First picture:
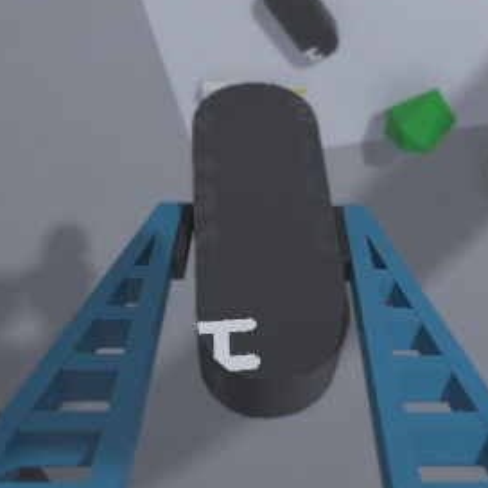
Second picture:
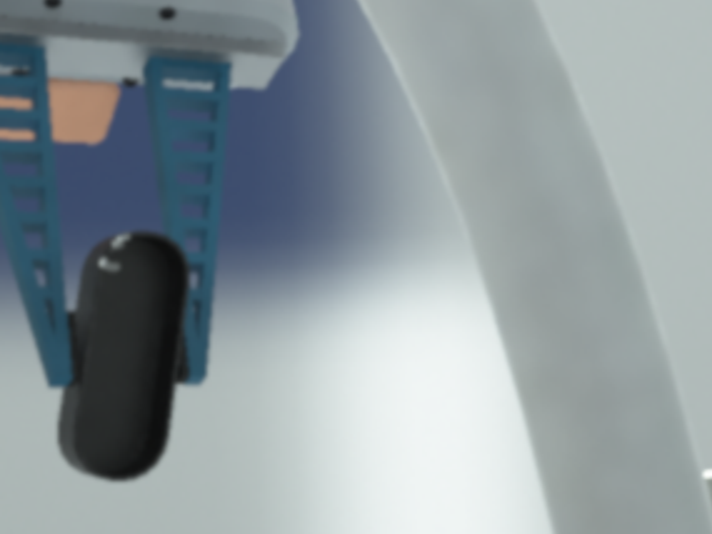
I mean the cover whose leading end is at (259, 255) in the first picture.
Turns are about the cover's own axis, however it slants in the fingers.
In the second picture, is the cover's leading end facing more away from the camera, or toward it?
toward
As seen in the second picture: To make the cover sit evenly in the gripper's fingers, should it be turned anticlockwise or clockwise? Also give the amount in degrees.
6° anticlockwise
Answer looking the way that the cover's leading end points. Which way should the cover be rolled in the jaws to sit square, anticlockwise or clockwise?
clockwise
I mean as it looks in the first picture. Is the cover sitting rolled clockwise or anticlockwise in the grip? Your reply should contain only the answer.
anticlockwise
